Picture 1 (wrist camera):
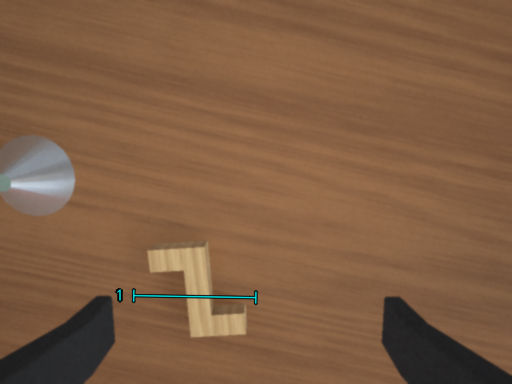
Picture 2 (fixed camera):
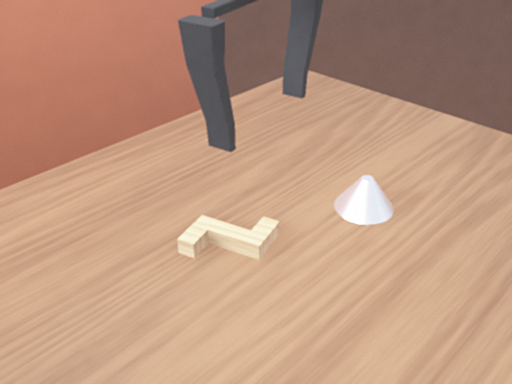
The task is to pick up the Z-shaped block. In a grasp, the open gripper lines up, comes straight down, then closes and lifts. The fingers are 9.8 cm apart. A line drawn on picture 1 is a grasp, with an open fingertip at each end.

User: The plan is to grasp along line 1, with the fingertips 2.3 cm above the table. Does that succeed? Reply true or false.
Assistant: false
